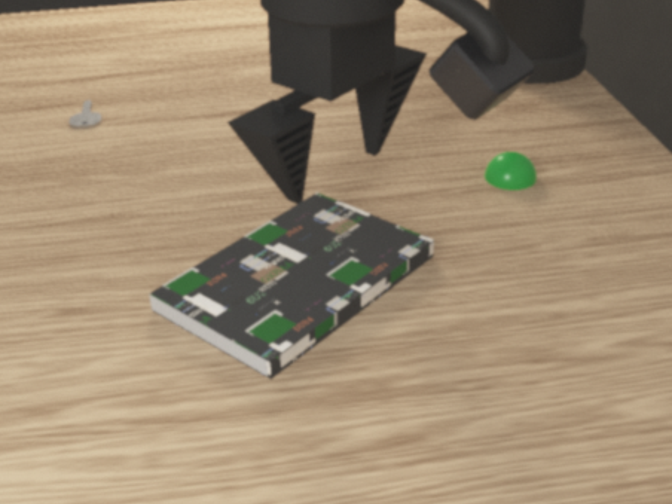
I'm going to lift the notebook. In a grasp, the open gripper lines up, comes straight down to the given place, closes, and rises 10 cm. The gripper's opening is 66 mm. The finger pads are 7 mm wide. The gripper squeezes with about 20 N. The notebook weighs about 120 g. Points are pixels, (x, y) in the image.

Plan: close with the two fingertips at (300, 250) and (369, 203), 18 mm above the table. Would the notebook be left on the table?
Yes.
